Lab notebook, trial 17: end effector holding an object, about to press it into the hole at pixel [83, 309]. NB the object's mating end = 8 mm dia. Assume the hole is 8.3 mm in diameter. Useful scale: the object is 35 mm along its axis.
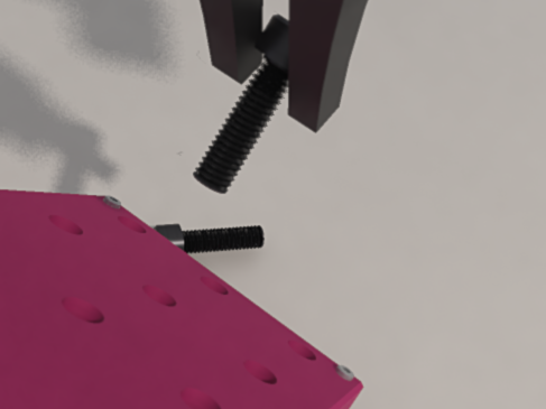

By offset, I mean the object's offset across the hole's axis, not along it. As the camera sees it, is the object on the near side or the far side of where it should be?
the far side
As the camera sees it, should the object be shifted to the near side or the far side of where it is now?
the near side
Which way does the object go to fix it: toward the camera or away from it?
Toward the camera, 16 mm.
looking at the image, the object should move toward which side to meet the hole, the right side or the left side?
the left side
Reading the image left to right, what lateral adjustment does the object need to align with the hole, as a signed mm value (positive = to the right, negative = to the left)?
-8 mm
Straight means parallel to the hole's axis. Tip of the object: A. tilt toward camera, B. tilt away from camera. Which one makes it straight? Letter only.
A
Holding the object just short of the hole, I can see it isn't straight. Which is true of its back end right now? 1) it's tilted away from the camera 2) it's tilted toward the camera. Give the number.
2
